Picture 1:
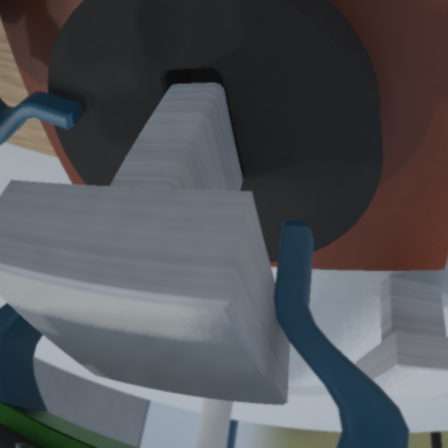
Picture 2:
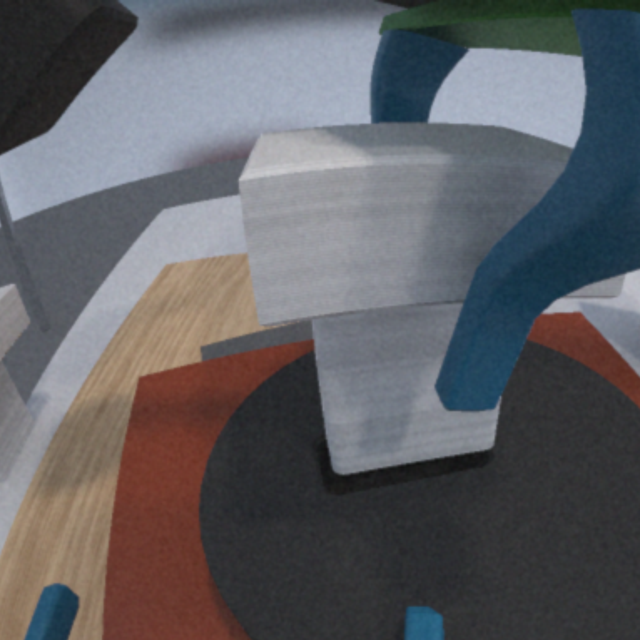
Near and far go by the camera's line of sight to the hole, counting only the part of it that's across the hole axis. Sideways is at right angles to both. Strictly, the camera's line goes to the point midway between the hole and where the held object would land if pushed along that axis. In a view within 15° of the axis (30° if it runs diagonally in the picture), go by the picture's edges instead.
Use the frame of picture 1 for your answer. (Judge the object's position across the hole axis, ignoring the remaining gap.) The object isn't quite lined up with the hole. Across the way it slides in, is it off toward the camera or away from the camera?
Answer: away
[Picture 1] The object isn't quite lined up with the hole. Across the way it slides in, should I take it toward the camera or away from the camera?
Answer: toward
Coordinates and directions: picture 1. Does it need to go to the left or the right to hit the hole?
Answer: left
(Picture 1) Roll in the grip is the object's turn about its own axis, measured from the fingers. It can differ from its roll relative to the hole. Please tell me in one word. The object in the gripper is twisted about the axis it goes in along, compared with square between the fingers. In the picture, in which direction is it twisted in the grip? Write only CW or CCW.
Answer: CW
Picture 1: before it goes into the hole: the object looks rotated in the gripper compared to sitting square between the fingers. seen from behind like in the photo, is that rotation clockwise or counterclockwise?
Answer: clockwise
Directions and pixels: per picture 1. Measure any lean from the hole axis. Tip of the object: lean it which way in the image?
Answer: Right
